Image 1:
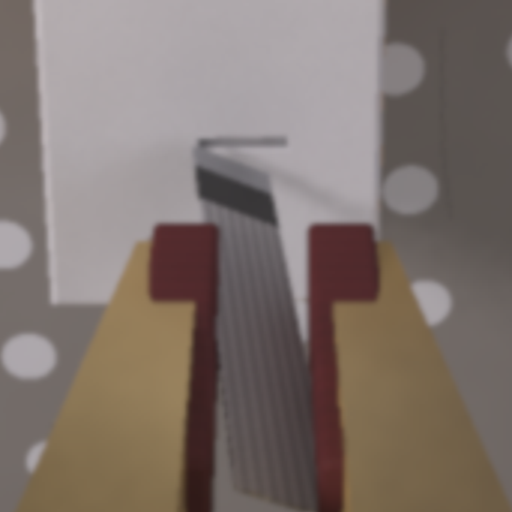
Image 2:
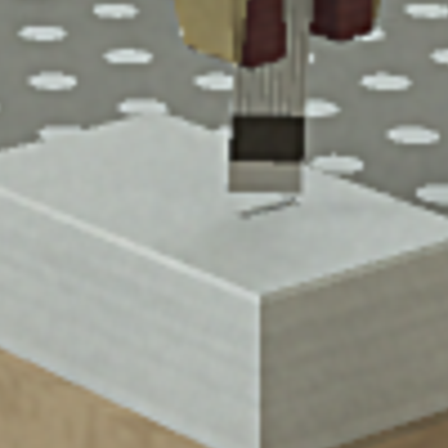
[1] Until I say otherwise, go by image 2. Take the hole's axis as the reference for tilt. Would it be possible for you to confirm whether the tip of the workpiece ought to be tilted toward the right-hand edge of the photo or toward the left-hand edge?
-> It ought to be tilted toward the right-hand edge.

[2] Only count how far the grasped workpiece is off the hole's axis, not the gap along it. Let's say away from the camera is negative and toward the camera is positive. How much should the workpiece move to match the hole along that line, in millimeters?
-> -1.5 mm

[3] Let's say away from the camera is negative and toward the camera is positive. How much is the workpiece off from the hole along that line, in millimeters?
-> +1.5 mm

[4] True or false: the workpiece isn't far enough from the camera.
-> True

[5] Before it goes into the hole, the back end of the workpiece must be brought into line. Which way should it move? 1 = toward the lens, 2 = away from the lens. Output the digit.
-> 1

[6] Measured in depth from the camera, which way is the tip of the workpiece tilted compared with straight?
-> Toward the camera

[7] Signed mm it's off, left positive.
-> 0.7 mm
